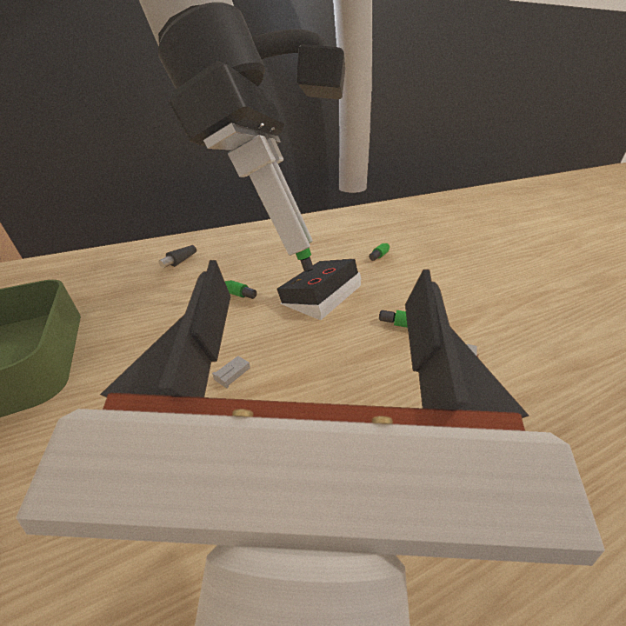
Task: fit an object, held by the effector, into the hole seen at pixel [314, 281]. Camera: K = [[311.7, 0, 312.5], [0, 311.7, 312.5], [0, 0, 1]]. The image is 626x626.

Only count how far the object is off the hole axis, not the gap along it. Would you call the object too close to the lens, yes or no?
No
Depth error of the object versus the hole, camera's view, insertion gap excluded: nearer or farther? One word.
farther
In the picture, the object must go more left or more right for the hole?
More right
